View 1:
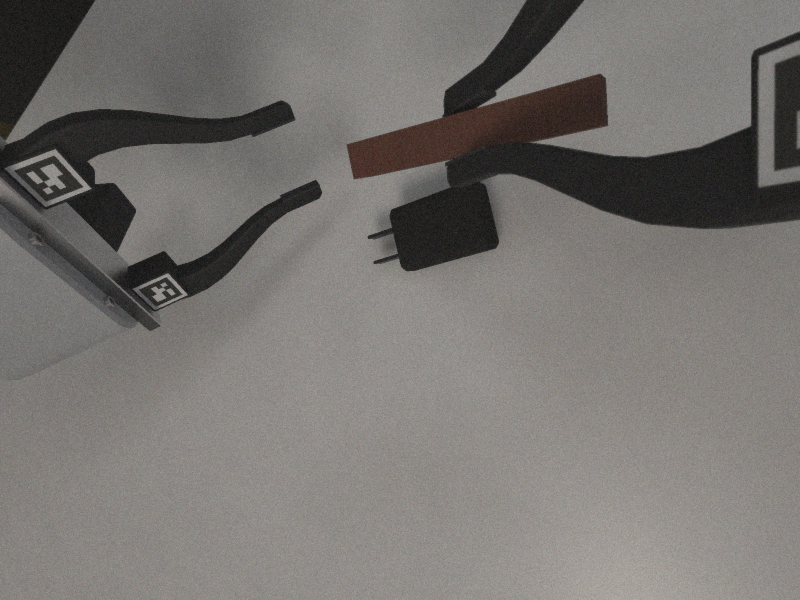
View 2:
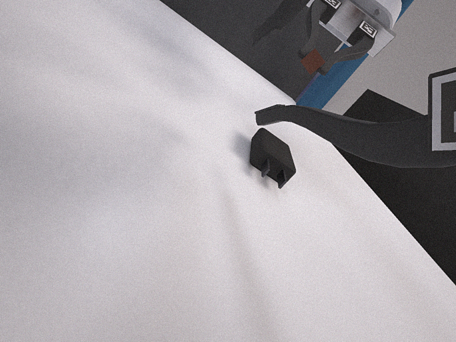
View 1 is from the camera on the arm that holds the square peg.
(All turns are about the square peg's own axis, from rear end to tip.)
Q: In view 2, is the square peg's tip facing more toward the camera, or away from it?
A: toward
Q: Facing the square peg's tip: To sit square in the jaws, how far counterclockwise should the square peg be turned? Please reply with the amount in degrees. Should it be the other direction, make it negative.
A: 13.6
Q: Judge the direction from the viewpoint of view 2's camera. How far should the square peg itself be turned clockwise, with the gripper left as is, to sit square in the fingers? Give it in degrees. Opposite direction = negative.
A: -13.6
